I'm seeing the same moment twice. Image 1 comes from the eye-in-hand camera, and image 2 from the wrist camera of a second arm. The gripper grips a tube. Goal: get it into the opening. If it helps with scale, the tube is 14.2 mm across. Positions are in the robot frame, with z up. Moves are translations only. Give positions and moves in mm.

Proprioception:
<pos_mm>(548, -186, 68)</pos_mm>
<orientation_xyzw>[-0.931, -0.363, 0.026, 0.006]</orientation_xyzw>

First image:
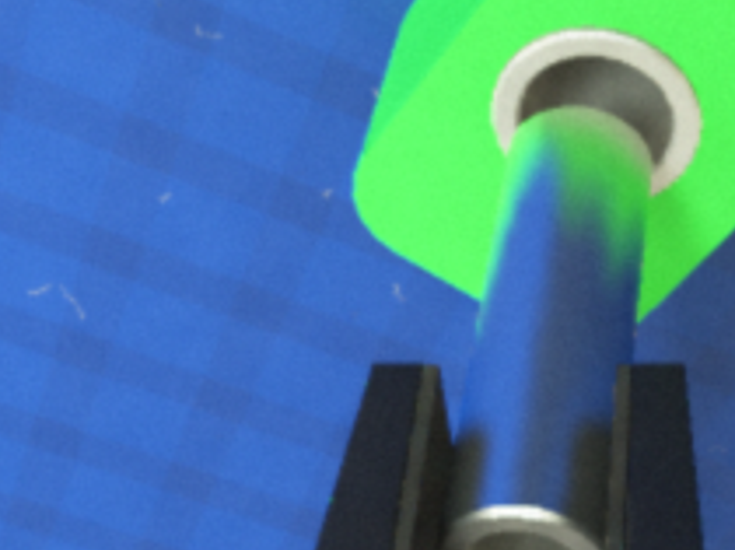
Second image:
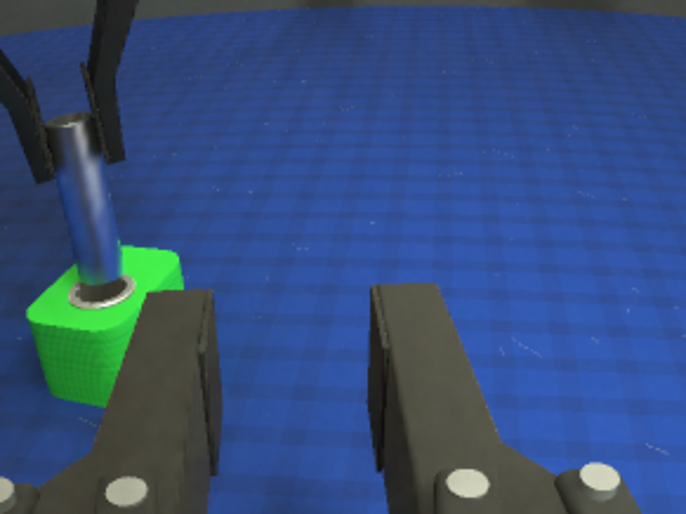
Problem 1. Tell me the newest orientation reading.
[-0.931, -0.363, 0.026, 0.006]
